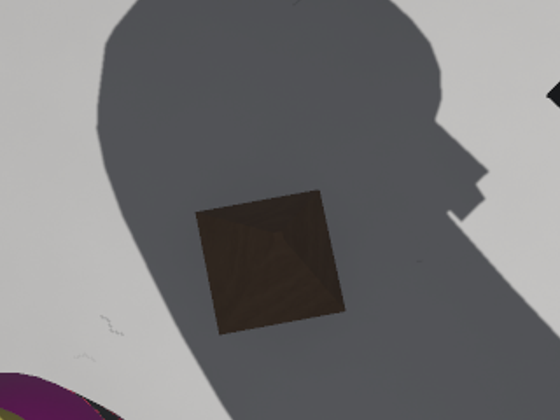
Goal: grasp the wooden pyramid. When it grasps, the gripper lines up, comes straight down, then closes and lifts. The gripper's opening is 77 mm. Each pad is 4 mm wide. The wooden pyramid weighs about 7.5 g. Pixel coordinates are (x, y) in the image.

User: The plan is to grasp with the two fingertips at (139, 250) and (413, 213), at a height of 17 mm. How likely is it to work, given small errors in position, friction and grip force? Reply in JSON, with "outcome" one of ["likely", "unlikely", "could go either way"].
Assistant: {"outcome": "could go either way"}
